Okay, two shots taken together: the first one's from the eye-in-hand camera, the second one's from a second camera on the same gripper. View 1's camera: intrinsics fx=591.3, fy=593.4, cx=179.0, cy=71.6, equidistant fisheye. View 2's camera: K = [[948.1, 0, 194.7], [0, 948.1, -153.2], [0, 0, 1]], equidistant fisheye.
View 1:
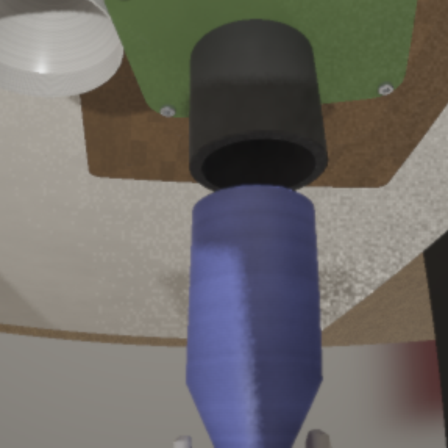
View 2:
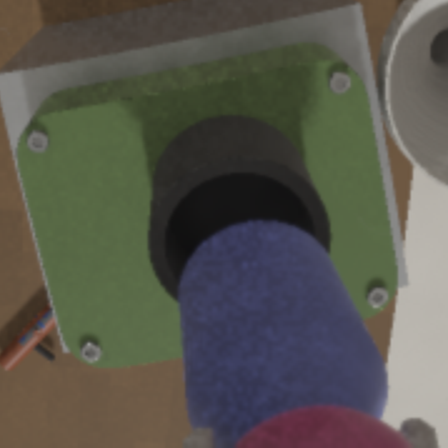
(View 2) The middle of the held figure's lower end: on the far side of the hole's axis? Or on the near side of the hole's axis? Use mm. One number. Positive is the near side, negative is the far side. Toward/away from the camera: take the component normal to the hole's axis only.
-4.6
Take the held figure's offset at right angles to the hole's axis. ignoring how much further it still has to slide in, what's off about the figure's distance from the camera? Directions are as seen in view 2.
it's too far
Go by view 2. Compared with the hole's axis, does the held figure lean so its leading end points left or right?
left
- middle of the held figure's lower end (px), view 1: (253, 210)
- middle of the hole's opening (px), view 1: (258, 168)
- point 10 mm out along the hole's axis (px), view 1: (261, 208)
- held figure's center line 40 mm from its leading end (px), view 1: (253, 401)
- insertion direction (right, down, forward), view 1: [0.02, -0.79, 0.61]
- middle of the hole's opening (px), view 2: (240, 242)
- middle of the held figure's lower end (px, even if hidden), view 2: (258, 292)
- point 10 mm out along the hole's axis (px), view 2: (244, 264)
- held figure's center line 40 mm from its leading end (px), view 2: (292, 412)
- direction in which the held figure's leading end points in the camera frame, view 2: [-0.04, 0.07, 1.00]
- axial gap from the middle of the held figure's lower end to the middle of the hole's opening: 12.4 mm
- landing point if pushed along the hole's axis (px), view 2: (252, 264)
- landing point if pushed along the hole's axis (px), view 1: (251, 159)
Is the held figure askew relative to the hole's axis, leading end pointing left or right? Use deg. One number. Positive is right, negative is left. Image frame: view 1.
+1.5
